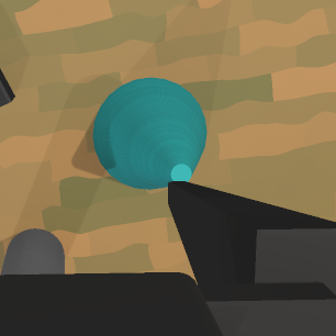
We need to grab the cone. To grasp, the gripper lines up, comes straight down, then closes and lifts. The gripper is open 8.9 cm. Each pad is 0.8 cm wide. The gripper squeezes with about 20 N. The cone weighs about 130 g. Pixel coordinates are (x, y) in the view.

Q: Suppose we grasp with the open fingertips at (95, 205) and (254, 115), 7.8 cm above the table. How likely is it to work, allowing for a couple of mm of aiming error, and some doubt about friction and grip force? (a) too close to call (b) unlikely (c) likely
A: b
